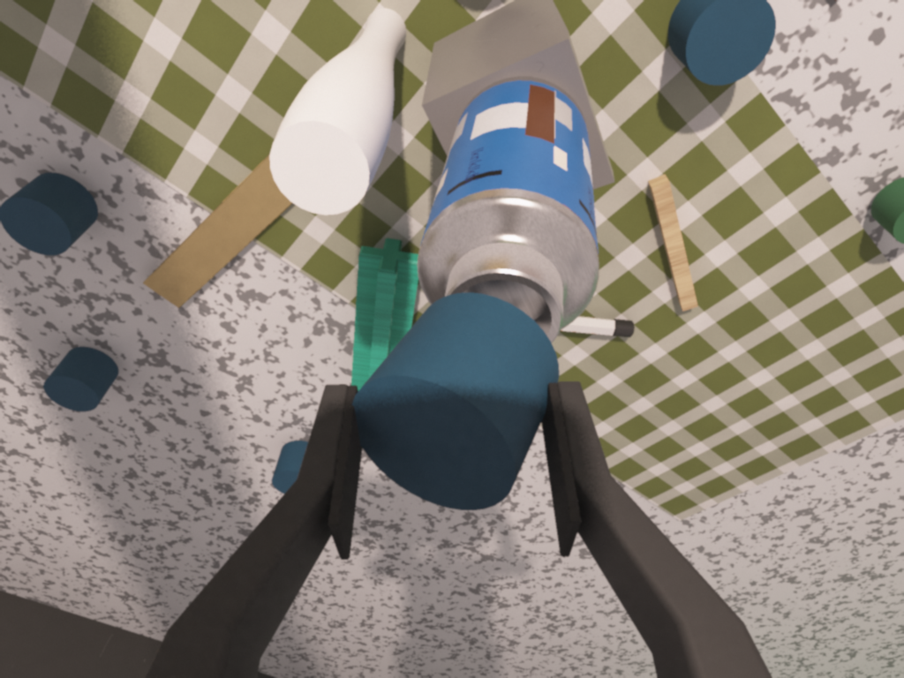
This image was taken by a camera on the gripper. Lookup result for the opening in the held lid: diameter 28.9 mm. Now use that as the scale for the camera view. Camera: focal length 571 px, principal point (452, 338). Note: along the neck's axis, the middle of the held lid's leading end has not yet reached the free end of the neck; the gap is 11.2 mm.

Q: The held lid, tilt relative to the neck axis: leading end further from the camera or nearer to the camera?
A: further

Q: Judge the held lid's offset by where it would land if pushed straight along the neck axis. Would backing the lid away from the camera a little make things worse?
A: Yes

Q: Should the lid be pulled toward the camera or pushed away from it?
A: pulled

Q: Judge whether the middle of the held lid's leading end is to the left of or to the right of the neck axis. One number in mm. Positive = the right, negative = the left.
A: -3

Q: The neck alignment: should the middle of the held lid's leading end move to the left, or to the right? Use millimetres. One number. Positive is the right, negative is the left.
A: 3

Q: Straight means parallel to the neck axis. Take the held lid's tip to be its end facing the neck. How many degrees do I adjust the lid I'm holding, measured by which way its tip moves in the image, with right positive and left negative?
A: -17°

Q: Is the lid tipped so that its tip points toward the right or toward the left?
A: Its tip points toward the right.
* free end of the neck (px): (501, 319)
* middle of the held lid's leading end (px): (485, 357)
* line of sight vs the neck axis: 42°
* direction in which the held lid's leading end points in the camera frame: [0.41, -0.56, 0.72]
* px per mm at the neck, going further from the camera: 3.2
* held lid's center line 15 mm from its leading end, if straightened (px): (478, 410)
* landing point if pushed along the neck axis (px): (489, 323)
